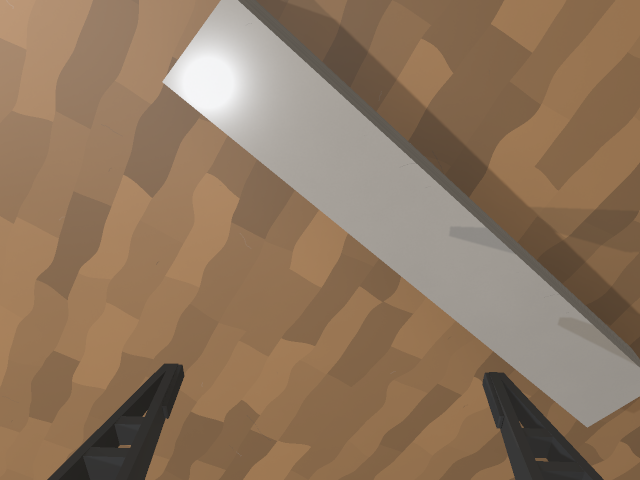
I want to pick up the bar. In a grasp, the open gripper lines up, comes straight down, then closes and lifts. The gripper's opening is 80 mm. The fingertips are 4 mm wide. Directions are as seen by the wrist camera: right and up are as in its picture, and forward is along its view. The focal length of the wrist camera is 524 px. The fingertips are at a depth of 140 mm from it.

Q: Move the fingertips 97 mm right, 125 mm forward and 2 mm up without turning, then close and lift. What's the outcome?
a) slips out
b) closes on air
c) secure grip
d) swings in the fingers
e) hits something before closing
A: d

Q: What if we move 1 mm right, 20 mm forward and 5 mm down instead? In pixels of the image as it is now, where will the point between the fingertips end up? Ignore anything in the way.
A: (335, 372)
